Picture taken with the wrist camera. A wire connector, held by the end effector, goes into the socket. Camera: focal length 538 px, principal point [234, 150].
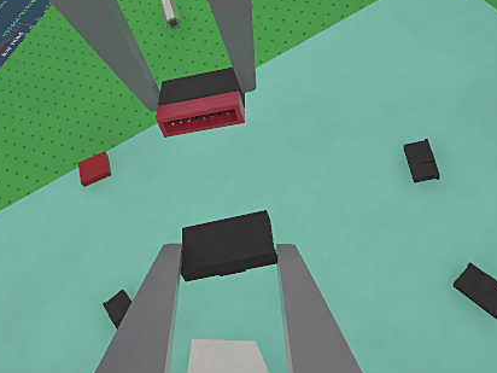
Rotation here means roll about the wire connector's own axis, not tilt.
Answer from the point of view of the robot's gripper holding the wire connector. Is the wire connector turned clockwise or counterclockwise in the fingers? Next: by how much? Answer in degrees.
Counterclockwise, 15.6°

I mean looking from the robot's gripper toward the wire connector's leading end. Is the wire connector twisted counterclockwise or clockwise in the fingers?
Counterclockwise
